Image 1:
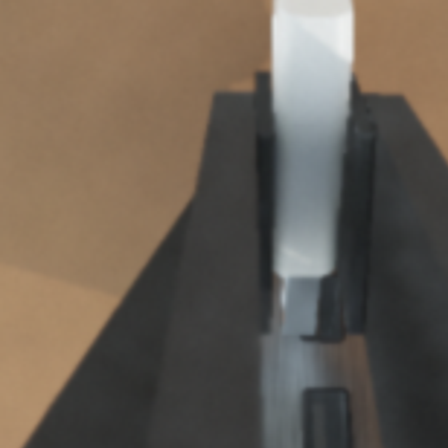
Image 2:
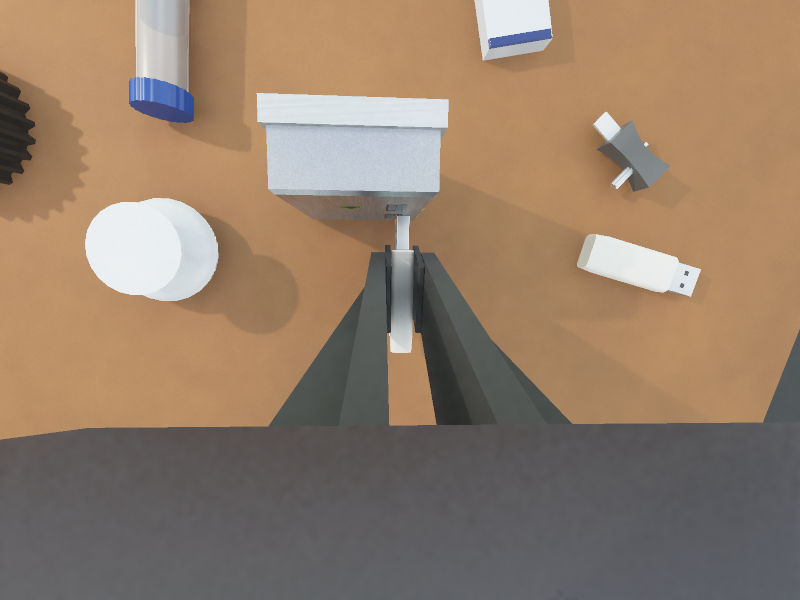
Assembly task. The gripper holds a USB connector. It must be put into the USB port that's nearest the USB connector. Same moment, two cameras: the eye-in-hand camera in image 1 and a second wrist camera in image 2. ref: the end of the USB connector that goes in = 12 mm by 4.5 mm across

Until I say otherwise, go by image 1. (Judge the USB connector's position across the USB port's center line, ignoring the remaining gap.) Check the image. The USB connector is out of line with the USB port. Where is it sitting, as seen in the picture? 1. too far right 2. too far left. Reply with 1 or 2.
2
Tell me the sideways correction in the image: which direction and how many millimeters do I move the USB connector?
Right, 3.4 mm
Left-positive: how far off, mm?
3.4 mm
